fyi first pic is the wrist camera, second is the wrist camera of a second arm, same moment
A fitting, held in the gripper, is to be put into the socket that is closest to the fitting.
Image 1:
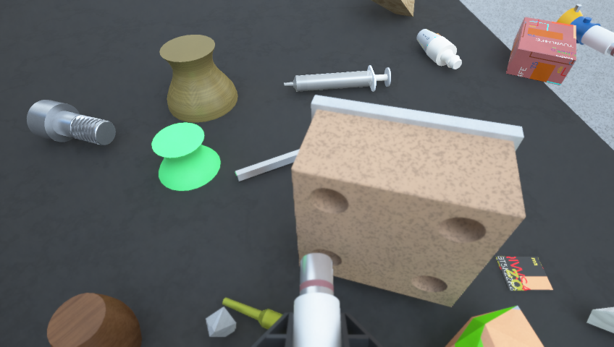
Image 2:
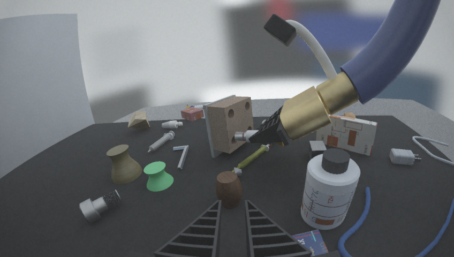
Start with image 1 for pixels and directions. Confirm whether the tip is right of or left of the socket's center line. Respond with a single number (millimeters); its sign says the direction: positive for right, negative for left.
-4.0
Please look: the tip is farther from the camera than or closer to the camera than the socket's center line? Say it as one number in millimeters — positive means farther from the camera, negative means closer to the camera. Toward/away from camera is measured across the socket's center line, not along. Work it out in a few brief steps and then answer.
Image 1: tip at (316, 260), socket at (326, 257)
Image 2: tip at (236, 136), socket at (234, 140)
Let g be the gap along the axis, d the offset away from image 1's camera, and s the offset to the right in image 1
s ≈ -4.0 mm
In image 1 it looks 2.6 mm out along the axis: 0.89 g + 0.45 d + 0.01 s = 2.6
In image 2 it looks -6.7 mm across the axis (down is positive): 0.91 d - 0.4 s = -6.7
Solving: g = 7.6 mm, d = -9.1 mm
=> -9.1
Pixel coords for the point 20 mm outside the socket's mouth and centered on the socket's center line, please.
(315, 297)
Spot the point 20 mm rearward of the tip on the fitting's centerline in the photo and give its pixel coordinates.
(316, 304)
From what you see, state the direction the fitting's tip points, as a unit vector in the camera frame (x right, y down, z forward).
[0.01, -0.70, 0.71]
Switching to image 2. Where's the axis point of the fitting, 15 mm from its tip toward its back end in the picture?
(245, 136)
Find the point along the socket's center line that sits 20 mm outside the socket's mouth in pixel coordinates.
(244, 142)
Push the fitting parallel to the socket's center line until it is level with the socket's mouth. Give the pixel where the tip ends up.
(232, 135)
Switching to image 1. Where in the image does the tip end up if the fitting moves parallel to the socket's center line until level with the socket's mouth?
(320, 246)
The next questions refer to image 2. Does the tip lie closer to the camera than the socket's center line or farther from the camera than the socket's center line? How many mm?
7.3 mm closer
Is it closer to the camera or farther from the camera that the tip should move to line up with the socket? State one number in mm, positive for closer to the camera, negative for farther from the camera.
-7.3
